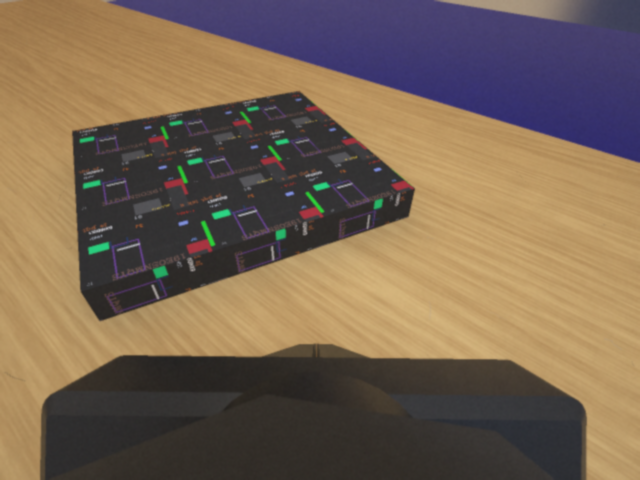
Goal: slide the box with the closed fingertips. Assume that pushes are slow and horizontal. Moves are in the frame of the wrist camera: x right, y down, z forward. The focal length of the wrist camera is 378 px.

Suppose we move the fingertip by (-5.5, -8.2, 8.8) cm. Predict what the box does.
It slides along with almost no turn.
